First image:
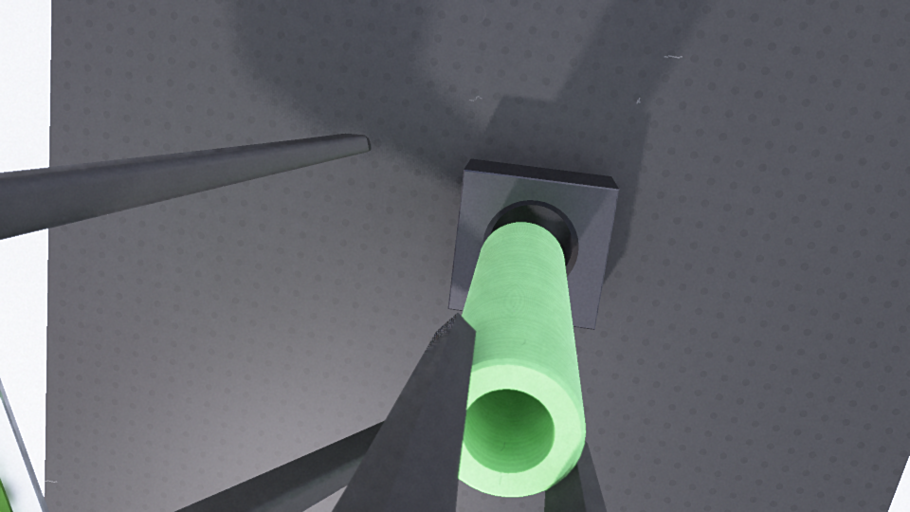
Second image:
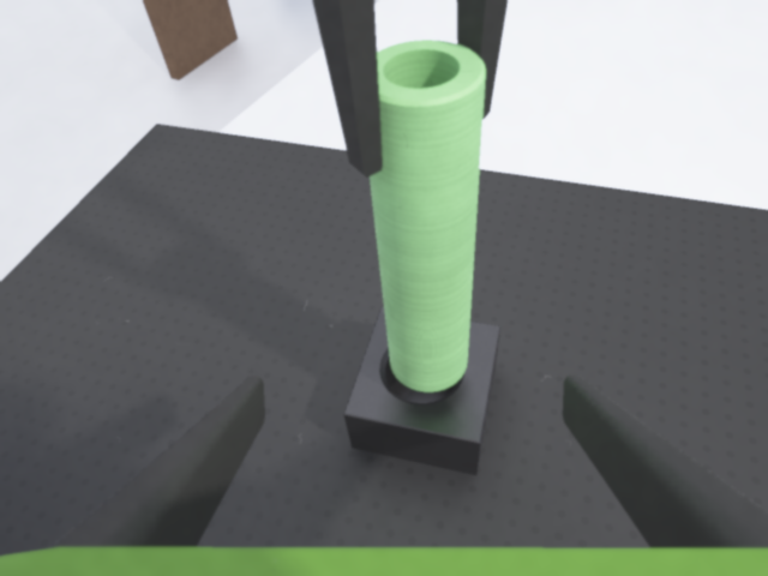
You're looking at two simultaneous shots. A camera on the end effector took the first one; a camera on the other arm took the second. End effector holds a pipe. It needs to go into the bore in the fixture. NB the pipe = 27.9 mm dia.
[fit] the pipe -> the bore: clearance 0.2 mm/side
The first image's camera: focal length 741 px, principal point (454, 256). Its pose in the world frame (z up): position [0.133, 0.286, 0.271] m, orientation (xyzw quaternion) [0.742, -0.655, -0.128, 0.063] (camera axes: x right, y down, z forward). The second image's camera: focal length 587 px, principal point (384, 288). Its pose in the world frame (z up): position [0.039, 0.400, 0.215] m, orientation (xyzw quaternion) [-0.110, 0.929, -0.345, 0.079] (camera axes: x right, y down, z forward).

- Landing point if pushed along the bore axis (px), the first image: (522, 255)

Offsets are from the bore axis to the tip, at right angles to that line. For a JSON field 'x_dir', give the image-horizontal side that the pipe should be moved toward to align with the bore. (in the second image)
left

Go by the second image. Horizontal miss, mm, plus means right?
3 mm
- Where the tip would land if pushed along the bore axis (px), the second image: (428, 374)
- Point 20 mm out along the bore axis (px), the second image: (420, 336)
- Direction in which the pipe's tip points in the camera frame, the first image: [0.11, -0.26, 0.96]
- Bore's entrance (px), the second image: (421, 367)

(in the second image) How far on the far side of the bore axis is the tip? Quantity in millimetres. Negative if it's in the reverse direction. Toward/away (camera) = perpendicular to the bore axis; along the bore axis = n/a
-3

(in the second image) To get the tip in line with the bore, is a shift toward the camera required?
No
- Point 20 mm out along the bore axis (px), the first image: (529, 263)
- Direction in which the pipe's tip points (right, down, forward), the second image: [0.07, 0.66, 0.75]
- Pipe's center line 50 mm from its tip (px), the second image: (426, 263)
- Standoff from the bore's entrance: 11 mm
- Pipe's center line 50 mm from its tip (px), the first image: (517, 315)
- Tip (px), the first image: (521, 263)
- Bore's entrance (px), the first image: (530, 247)
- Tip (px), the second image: (428, 358)

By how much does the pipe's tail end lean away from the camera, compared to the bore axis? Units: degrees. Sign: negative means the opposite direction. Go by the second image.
0

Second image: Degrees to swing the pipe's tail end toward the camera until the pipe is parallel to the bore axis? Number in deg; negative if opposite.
0
